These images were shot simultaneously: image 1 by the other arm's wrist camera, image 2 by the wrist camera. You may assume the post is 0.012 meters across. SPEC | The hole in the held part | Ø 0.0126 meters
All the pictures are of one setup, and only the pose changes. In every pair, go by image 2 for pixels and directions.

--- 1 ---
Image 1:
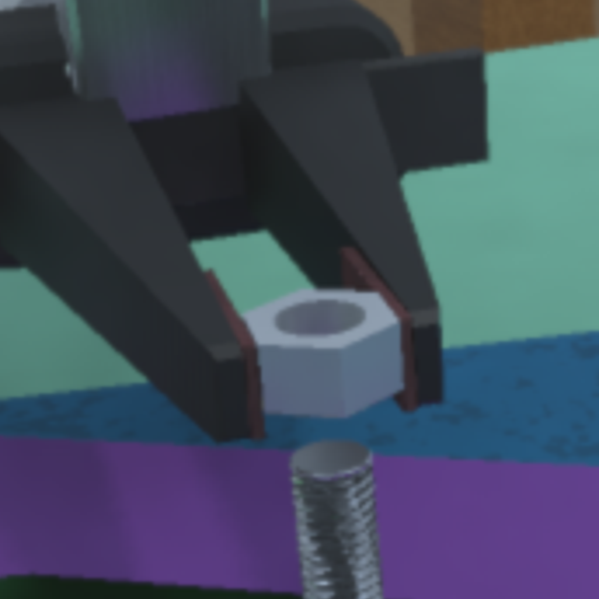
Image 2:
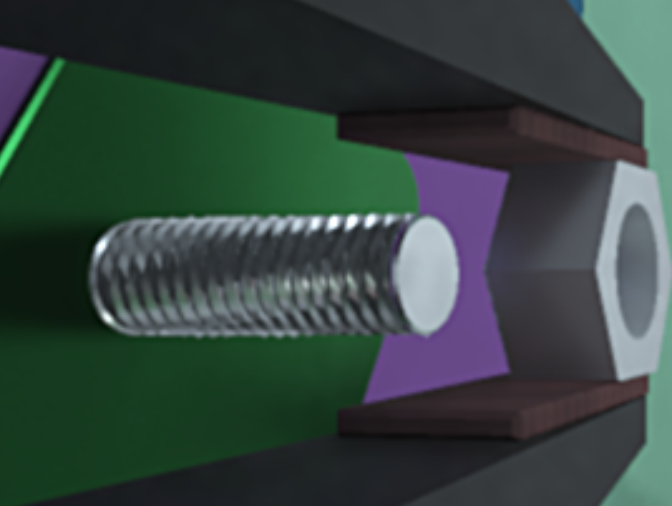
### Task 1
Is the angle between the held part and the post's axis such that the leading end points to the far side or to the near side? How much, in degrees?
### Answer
Near side, 2°
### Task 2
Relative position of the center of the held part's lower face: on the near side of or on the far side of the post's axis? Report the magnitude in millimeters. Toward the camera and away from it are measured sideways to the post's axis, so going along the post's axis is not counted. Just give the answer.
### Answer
Far side, 0.2 mm
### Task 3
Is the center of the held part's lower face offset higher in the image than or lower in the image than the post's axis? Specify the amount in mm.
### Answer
Higher, 0.1 mm

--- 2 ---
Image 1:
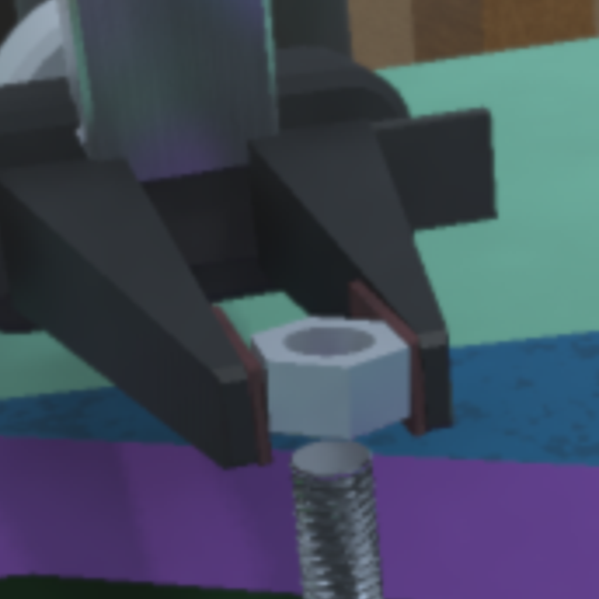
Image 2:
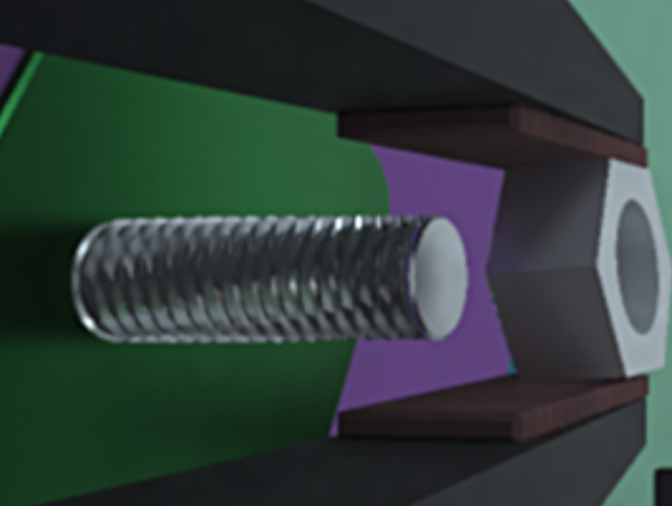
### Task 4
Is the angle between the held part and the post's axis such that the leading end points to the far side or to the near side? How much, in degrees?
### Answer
Far side, 2°
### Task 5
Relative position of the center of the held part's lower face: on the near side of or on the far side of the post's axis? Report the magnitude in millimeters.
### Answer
Far side, 2.7 mm
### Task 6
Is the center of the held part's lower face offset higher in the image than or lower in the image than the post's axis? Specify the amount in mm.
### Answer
0.0 mm

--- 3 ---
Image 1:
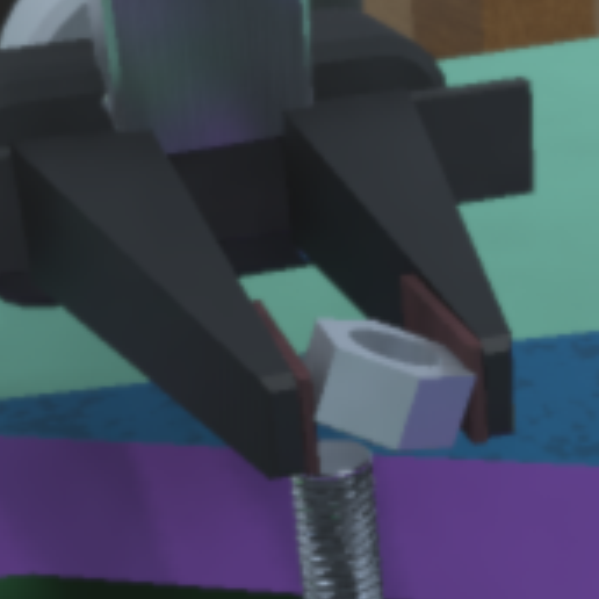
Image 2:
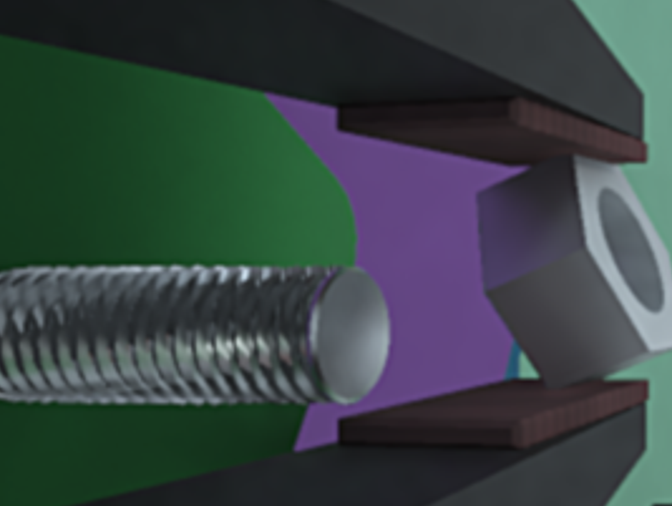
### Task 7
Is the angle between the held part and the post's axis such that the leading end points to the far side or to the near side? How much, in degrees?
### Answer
Far side, 1°
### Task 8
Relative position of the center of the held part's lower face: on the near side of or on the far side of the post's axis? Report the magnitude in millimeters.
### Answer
Far side, 13.1 mm
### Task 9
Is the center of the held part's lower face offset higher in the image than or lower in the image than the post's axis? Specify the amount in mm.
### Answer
Higher, 3.7 mm

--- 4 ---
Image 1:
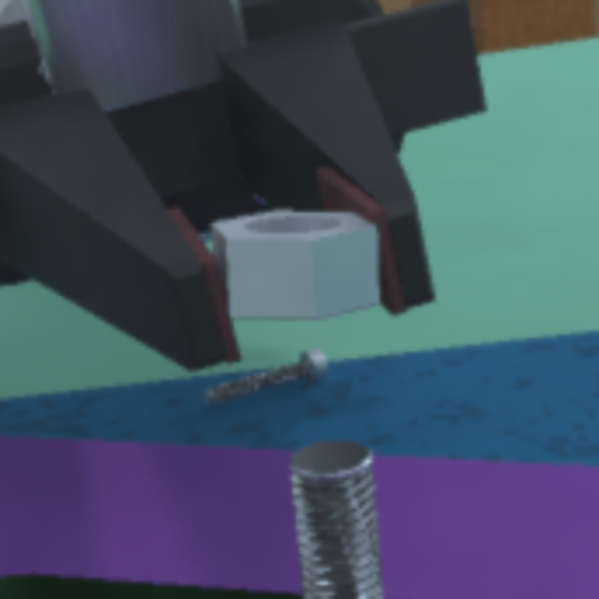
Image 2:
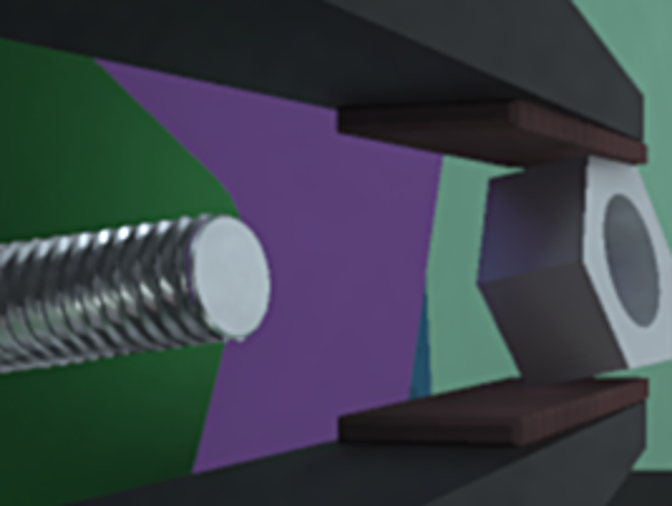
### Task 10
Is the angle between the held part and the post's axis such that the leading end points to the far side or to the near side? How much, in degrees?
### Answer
Far side, 6°
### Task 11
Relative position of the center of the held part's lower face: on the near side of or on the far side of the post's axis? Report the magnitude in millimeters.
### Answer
Far side, 6.3 mm
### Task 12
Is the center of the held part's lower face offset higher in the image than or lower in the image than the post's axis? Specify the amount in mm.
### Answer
Lower, 4.4 mm

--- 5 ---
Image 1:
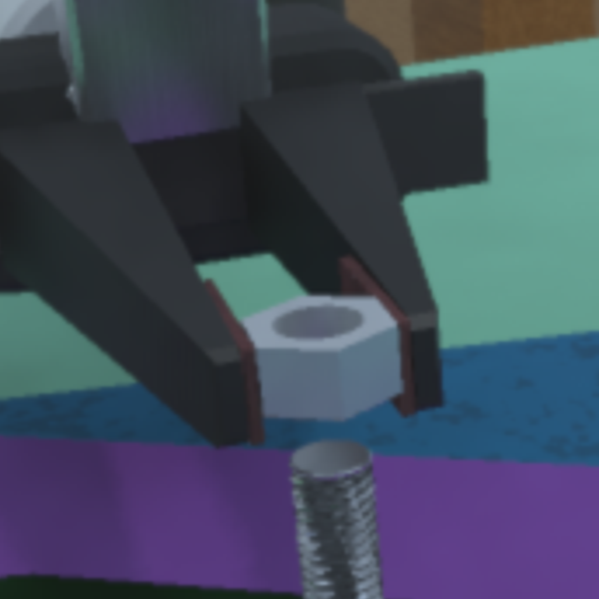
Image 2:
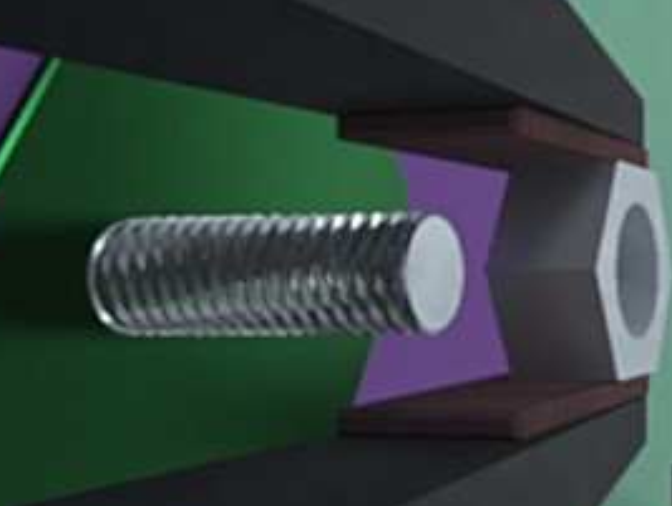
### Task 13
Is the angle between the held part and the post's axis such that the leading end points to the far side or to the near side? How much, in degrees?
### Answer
0°
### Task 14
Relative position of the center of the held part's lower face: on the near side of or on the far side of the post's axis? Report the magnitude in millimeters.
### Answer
0.0 mm
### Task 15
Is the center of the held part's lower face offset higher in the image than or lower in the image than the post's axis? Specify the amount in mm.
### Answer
0.0 mm
